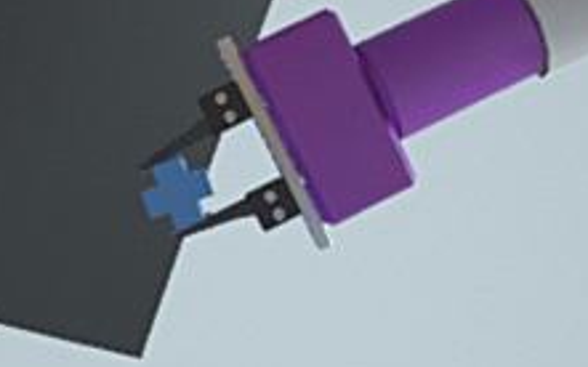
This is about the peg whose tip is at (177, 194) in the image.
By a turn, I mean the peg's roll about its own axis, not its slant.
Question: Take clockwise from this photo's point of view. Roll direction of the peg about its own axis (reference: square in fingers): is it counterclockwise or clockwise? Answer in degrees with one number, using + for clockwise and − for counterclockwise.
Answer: 5.3

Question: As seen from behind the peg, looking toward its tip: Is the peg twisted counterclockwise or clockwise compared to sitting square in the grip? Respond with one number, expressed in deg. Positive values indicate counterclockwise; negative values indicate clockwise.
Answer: 5.3

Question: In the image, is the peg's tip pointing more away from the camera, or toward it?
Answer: Toward

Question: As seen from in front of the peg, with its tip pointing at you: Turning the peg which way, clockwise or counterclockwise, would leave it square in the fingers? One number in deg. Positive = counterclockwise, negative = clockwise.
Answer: 5.3
